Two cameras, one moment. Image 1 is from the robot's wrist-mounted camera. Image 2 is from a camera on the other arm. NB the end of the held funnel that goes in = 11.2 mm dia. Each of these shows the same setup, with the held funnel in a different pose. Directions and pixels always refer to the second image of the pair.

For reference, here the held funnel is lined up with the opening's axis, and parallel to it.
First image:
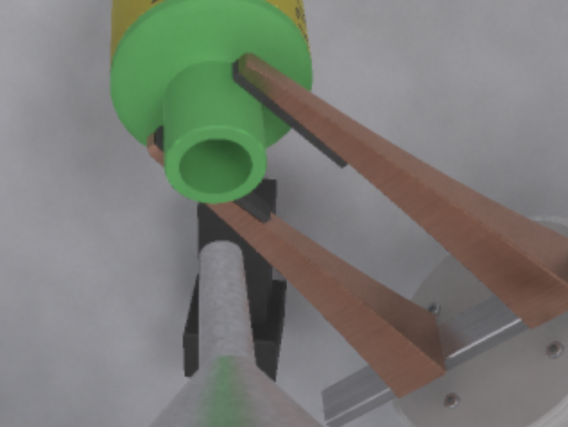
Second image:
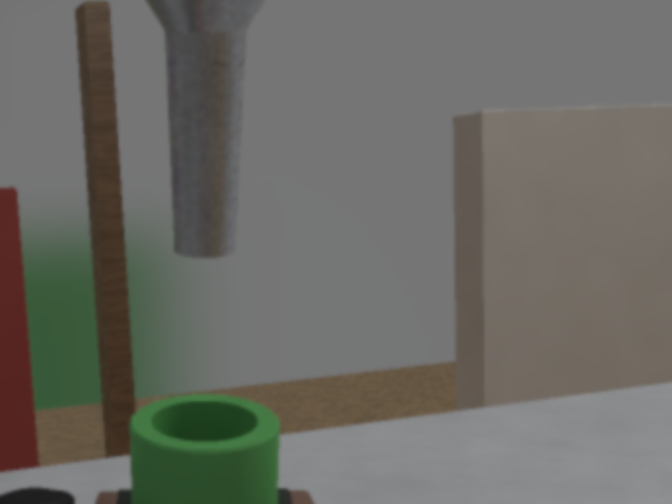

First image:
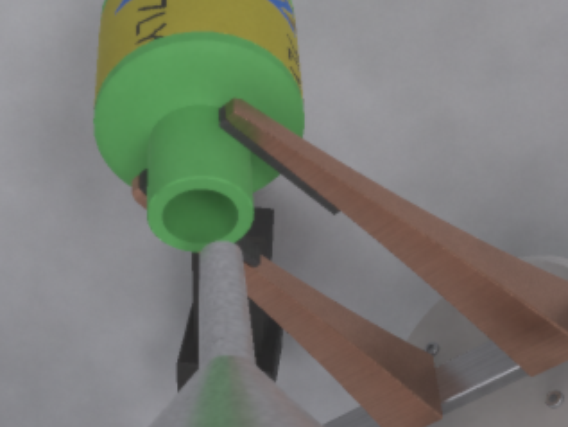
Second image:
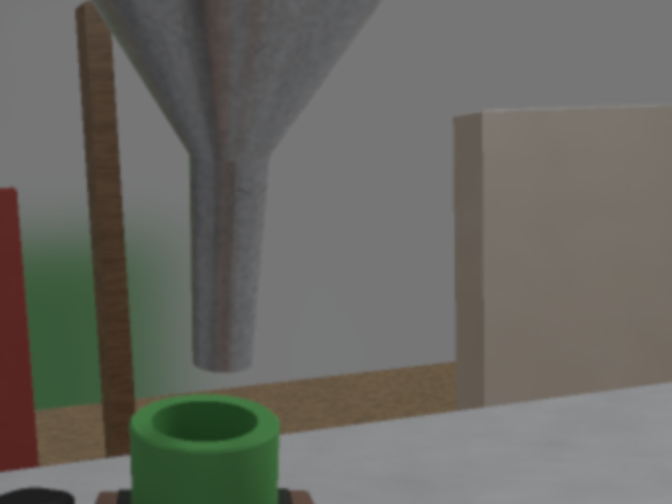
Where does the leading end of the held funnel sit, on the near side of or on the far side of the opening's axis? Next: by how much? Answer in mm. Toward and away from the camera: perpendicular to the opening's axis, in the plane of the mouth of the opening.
Near side, 3.3 mm
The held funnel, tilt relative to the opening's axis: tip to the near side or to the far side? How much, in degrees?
0 degrees
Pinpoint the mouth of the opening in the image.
[204, 420]
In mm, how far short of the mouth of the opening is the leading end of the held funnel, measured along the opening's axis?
10.7 mm

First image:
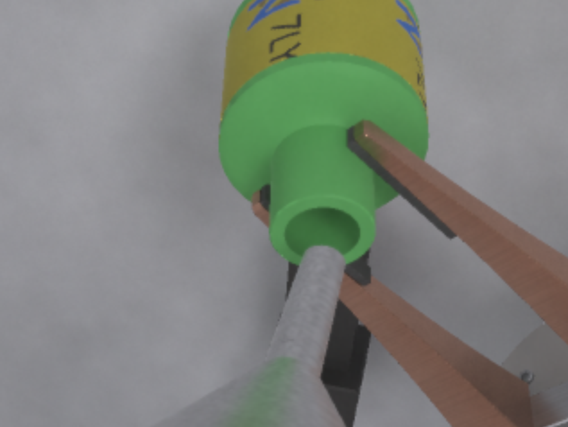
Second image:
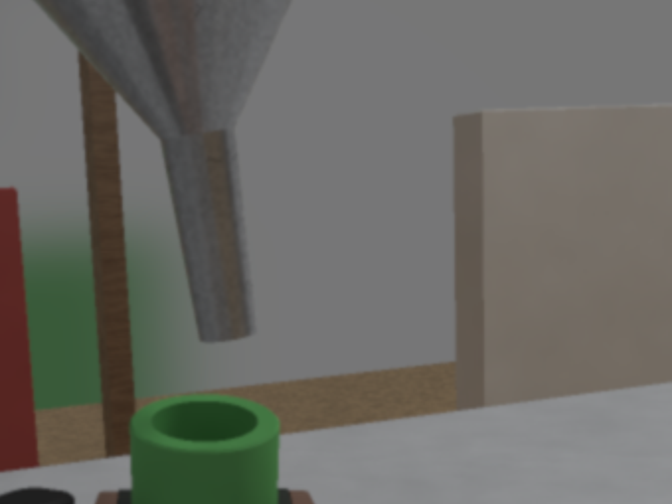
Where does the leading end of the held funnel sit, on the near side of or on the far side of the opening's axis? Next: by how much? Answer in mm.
Far side, 3.9 mm
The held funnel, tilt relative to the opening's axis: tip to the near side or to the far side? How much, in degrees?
Near side, 8 degrees
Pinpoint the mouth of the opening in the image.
[204, 420]
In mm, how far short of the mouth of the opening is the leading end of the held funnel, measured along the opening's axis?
12.5 mm

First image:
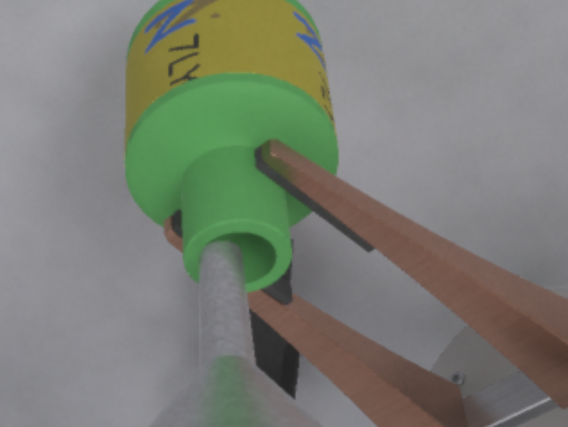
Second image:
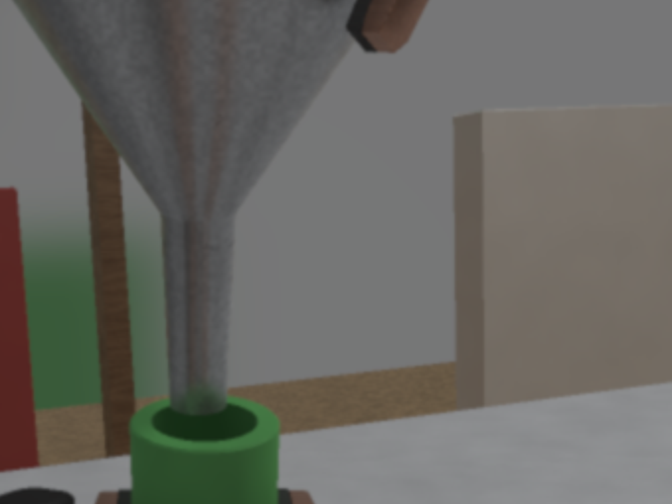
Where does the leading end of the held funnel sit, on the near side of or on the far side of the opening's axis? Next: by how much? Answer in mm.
Far side, 4.2 mm
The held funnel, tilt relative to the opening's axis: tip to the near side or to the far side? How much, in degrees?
0 degrees
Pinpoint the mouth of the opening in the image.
[204, 420]
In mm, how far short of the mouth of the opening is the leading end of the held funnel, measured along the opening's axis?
1.0 mm

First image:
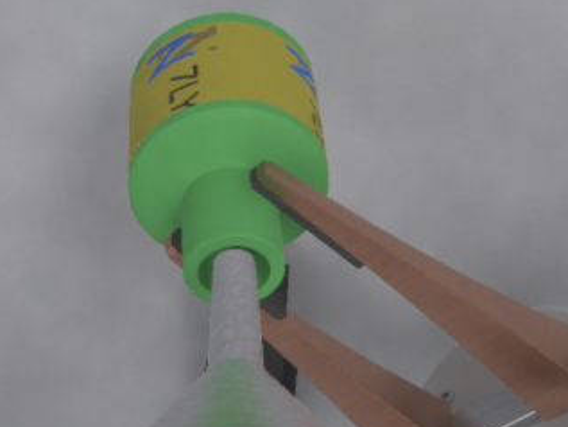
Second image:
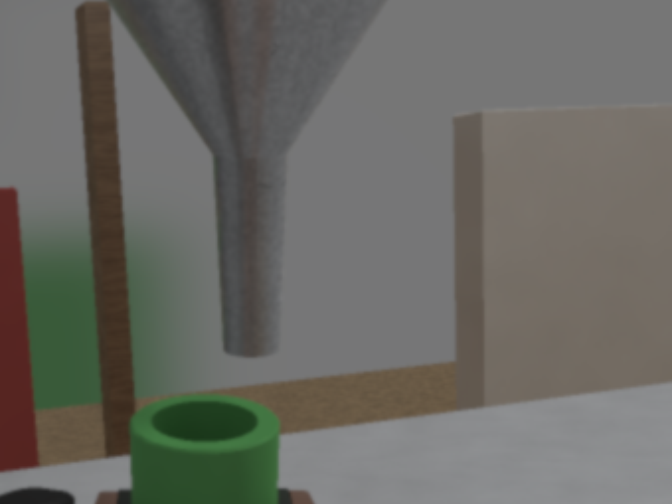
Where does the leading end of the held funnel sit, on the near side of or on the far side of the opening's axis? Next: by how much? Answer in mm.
Far side, 8.9 mm
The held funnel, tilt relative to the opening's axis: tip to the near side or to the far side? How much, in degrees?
Near side, 2 degrees
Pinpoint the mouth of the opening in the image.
[204, 420]
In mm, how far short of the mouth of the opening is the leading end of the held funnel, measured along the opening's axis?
8.7 mm
